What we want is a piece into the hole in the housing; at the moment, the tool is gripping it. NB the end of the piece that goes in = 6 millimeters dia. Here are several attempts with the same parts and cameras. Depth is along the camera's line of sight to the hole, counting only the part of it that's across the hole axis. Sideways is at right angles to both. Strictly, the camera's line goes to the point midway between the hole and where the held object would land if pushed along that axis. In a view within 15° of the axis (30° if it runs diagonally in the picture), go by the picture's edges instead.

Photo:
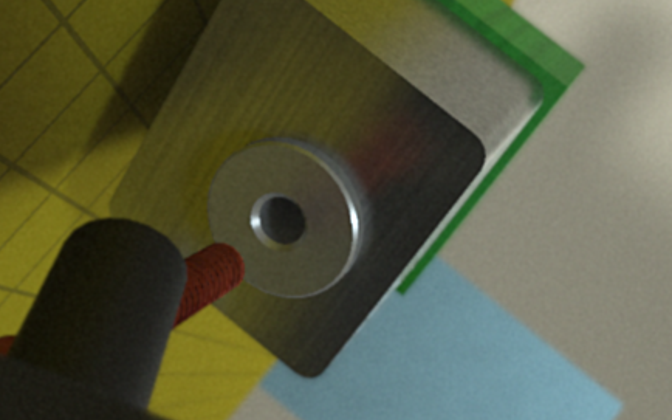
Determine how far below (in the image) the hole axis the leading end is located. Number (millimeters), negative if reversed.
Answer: 0

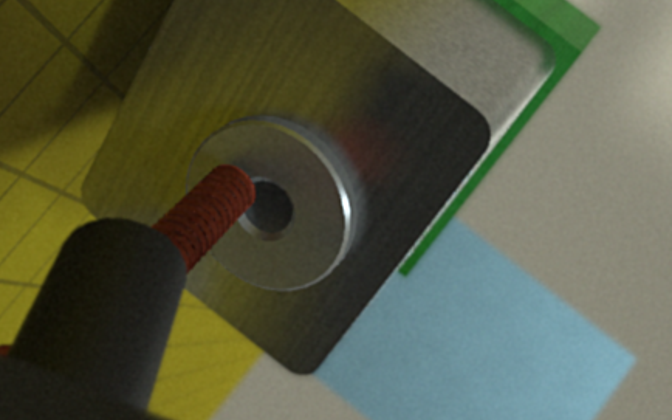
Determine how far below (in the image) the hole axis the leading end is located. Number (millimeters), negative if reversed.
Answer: -4

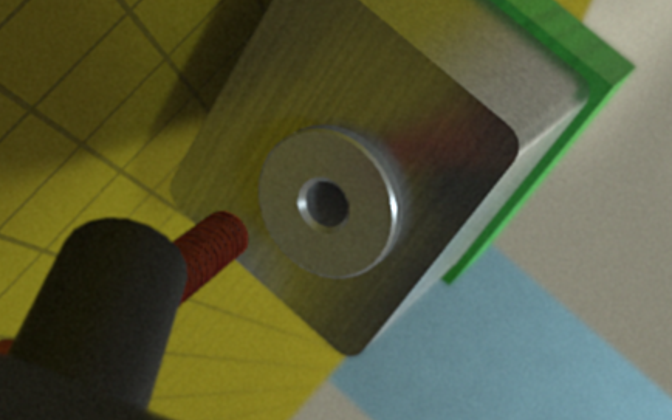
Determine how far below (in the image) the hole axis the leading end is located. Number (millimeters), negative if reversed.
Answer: -3

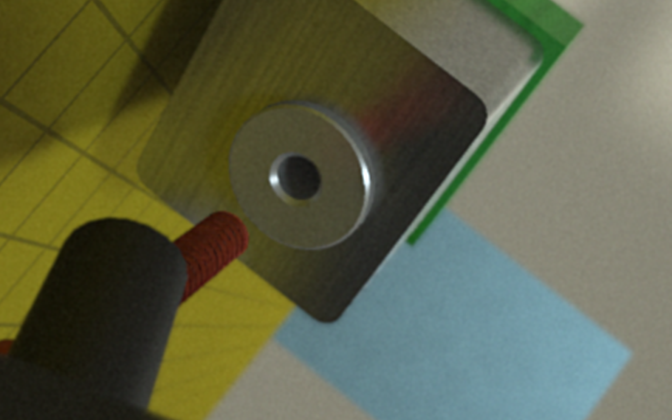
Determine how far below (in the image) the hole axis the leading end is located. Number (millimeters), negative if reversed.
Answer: 0

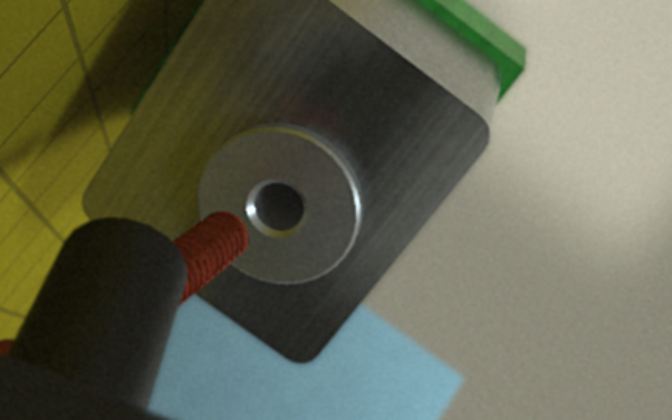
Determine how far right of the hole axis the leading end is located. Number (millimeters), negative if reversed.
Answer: -4

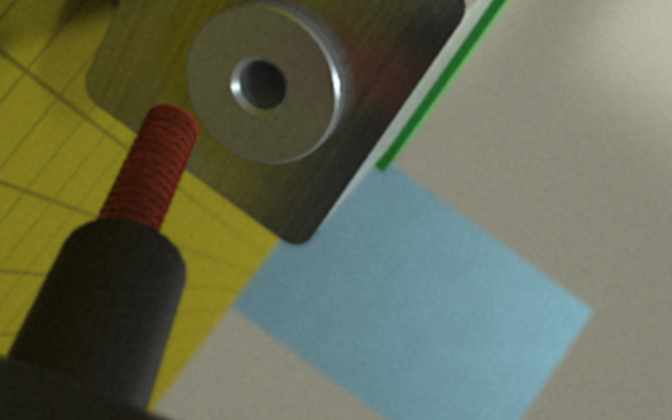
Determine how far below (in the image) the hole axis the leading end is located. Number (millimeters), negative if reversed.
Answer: -2

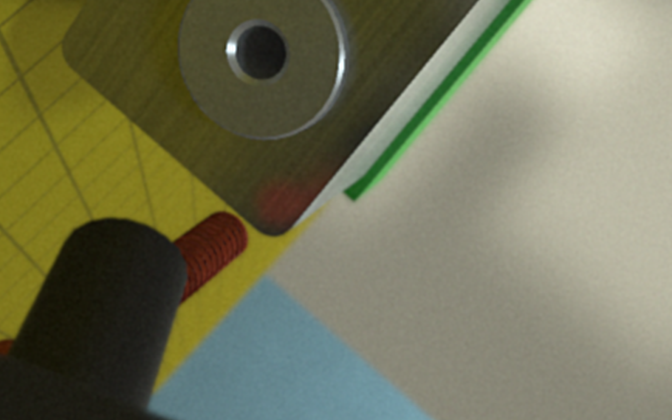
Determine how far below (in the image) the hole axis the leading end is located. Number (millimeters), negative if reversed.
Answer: 18

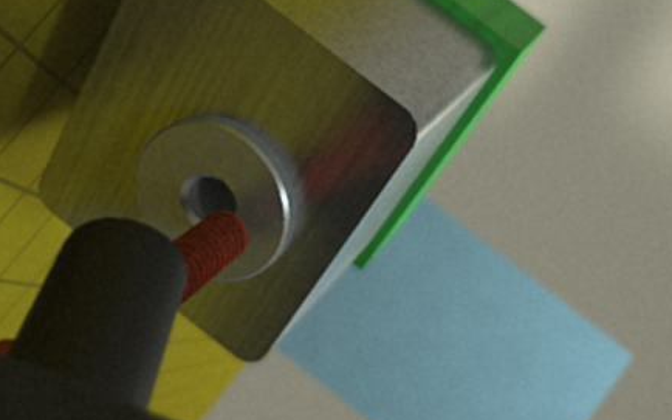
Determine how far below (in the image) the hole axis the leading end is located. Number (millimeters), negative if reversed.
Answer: 4
